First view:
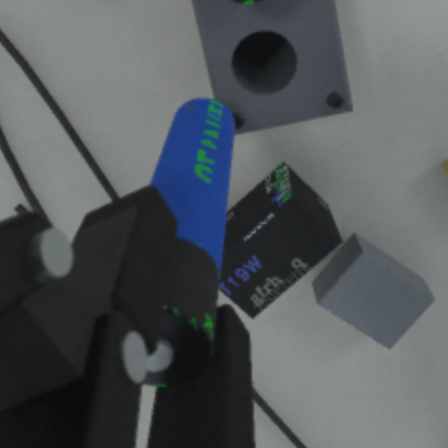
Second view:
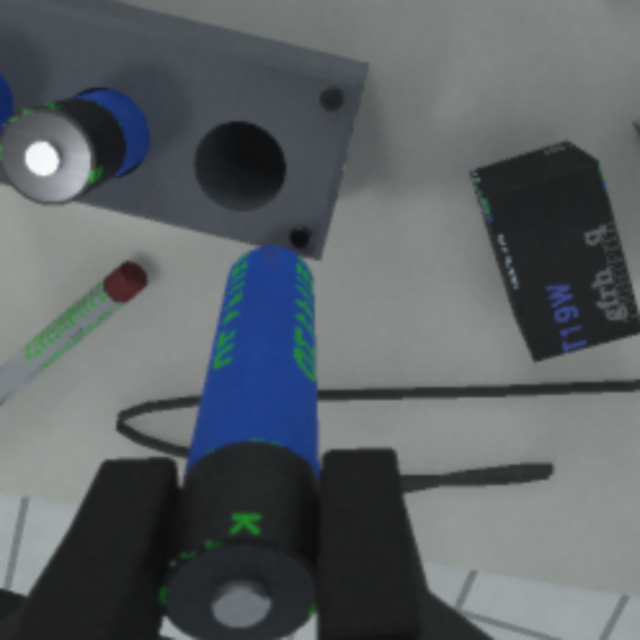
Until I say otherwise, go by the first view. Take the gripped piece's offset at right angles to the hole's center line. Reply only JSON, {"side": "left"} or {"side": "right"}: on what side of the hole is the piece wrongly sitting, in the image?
{"side": "left"}
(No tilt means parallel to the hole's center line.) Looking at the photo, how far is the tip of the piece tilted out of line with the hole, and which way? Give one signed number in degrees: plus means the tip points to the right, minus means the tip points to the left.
4°
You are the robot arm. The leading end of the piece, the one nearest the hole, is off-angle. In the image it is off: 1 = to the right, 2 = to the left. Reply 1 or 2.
1
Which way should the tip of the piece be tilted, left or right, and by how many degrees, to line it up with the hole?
Left, 4 degrees
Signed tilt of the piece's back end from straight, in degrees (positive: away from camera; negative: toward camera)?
+10°
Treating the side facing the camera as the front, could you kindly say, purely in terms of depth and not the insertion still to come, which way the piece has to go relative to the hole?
Toward the front
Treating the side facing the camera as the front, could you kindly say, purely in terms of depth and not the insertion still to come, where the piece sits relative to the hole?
Behind it
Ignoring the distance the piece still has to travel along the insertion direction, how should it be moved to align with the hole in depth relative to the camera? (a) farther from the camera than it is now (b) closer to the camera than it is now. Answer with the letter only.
b
